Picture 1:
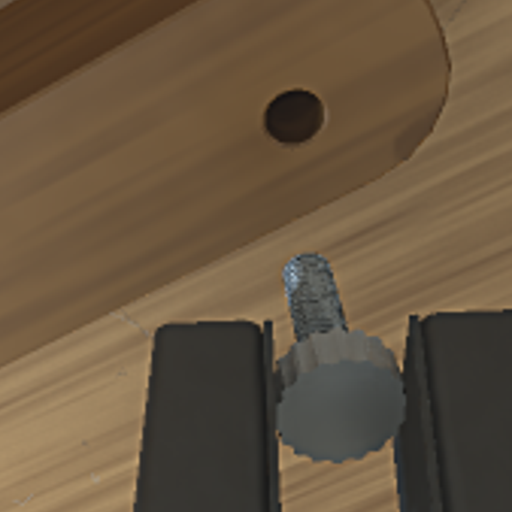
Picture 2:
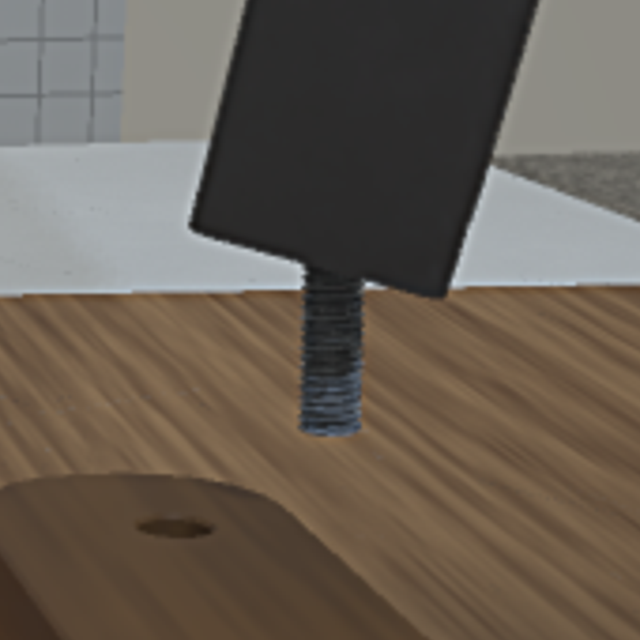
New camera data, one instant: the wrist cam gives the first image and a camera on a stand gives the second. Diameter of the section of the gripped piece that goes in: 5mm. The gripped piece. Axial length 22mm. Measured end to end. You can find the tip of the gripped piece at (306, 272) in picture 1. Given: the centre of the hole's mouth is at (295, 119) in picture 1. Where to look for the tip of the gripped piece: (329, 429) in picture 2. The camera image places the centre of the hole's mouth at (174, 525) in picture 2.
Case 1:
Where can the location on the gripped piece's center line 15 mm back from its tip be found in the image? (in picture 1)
(329, 364)
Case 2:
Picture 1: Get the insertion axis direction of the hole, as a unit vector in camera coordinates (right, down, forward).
[-0.06, -0.72, 0.69]
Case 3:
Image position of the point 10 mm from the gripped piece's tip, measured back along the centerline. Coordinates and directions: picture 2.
(332, 305)
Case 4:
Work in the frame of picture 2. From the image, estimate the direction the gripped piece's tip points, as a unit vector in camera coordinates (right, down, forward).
[0.03, 0.97, 0.24]
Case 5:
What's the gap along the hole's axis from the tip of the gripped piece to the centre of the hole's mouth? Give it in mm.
9 mm
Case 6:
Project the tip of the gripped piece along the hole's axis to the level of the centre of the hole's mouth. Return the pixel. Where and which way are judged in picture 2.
(322, 540)
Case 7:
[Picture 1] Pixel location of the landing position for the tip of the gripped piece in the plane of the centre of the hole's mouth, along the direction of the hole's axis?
(294, 220)
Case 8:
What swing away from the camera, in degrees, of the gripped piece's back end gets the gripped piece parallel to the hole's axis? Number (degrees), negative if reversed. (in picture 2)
0
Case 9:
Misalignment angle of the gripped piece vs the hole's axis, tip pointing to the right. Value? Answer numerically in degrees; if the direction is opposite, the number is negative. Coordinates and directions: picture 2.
2
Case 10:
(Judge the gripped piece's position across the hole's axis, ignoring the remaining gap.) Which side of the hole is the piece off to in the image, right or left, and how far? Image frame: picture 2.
Right, 12 mm
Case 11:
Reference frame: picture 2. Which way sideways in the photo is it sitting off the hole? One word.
right
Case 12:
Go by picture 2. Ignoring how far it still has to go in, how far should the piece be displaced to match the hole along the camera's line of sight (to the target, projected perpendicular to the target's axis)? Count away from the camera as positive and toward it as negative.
+2 mm
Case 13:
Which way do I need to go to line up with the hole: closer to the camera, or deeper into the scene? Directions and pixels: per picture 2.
Deeper into the scene.
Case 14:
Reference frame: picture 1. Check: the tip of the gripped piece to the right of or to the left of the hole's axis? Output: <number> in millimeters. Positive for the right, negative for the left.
-2
